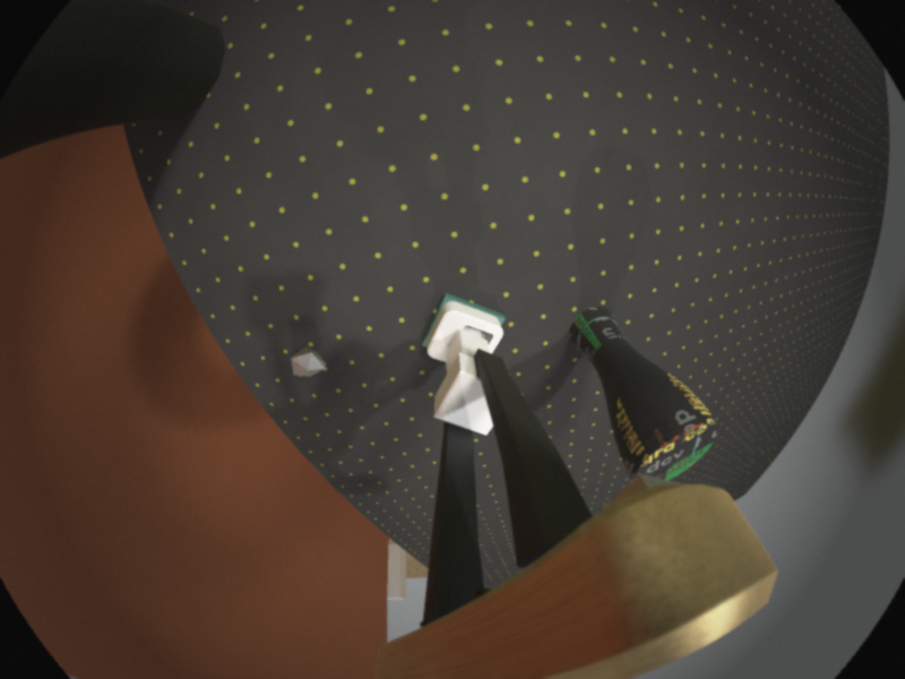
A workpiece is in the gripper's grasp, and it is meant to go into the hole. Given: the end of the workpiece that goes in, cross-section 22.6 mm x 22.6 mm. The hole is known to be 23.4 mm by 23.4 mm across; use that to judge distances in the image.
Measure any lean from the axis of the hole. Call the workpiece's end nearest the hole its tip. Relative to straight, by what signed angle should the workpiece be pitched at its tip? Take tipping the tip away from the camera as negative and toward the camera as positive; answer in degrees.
+10°

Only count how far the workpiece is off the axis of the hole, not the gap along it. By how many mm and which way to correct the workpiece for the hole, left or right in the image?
5 mm right
